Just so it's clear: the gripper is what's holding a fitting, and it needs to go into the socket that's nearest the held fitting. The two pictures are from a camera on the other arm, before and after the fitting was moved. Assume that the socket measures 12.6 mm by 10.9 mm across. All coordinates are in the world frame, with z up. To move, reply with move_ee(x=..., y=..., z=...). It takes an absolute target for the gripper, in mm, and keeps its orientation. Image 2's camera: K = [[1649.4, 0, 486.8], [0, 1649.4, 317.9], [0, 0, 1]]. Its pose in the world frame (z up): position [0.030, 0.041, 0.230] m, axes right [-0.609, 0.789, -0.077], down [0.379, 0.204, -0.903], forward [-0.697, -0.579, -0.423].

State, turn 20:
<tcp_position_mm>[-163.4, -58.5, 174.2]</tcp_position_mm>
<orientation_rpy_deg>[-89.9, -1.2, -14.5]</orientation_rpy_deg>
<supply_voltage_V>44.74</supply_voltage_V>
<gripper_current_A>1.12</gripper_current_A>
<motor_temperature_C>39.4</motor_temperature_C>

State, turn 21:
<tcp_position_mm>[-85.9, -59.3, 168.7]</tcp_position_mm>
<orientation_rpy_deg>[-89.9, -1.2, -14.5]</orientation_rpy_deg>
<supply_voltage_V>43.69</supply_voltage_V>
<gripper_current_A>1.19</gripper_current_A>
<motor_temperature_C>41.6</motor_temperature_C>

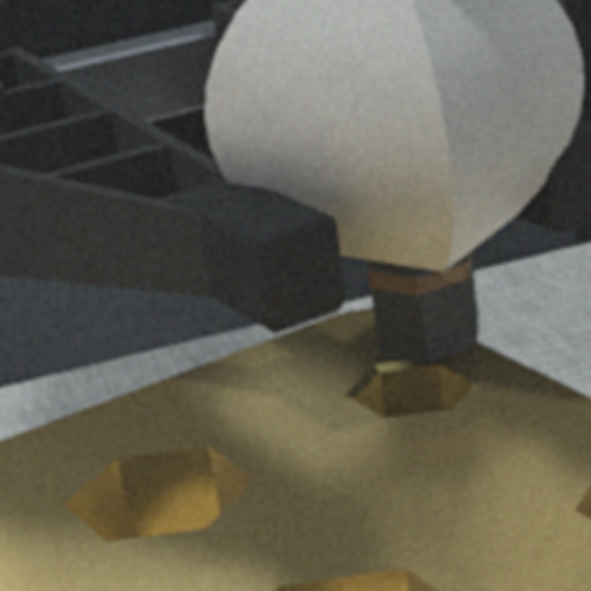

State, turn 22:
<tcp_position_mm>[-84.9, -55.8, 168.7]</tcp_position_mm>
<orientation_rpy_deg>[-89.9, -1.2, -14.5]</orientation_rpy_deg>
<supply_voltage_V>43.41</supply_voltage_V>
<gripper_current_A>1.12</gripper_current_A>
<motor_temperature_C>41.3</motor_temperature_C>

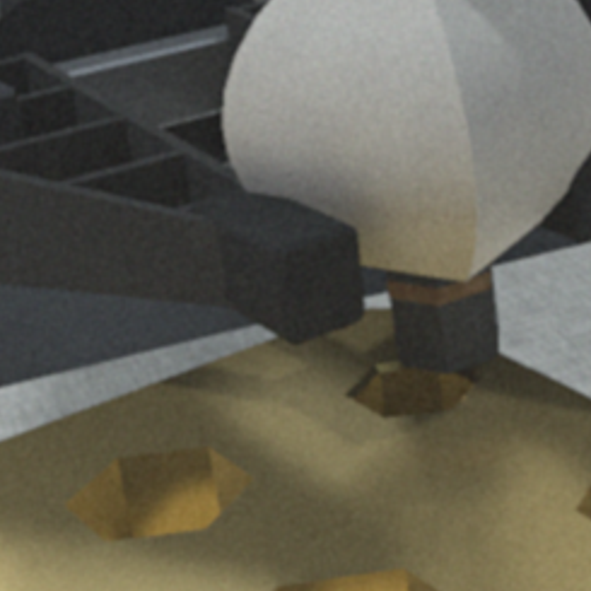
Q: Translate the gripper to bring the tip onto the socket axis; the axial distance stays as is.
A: move_ee(x=-77.4, y=-54.7, z=168.7)

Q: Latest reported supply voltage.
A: 43.41 V
